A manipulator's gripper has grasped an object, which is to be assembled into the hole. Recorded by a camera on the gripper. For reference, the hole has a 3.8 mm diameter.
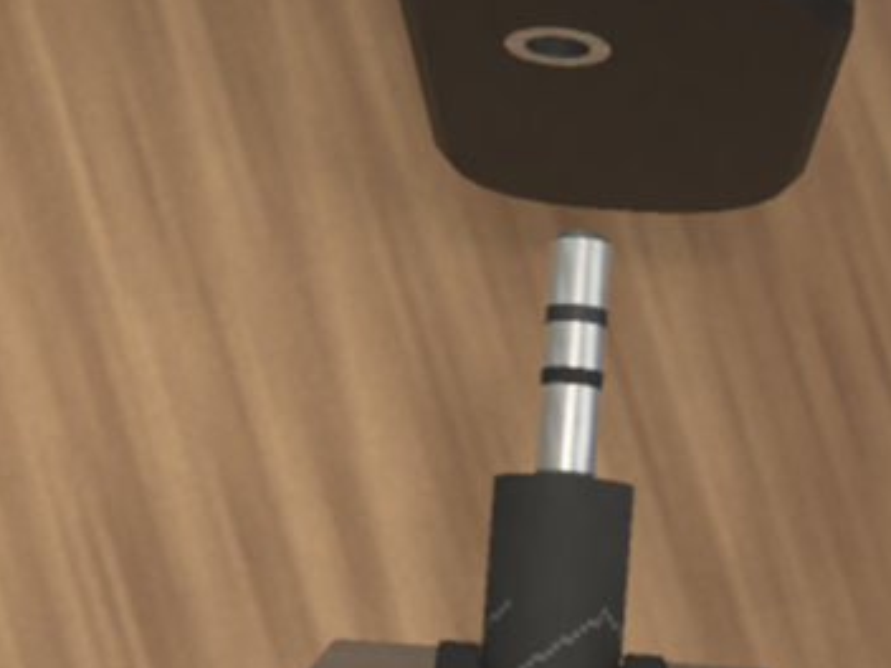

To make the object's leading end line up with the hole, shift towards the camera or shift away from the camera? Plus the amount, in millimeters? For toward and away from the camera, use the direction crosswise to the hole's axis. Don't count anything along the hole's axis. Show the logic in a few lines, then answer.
Leading end at [582, 235], hole at [557, 46]
Gap along the axis ≈ 10.4 mm
Pushed straight in, it lands at [595, 54]
Its miss has a component of 5.3 px away from the camera
Scale that way ≈ 5.94 px/mm
Offset = 5.3 / 5.94 = 0.9 mm
Final answer: Towards, 0.9 mm
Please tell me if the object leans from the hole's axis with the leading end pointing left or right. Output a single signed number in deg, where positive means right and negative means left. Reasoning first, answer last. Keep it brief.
Leading end at [582, 235]
20 mm back along its center line: [556, 588]
If it were straight, that would be at [557, 587]
The difference has a component of 1.0 px left
At about 17.74 px/mm, that's 1.0 / 17.74 = 0.1 mm
Its rear end leans asin(0.1 / 20) = 0° that way
Final answer: 0
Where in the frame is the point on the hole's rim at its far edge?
[557, 57]
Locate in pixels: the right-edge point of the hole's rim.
[591, 49]
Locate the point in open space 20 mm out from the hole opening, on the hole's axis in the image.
[532, 398]
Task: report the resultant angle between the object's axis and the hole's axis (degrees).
2°
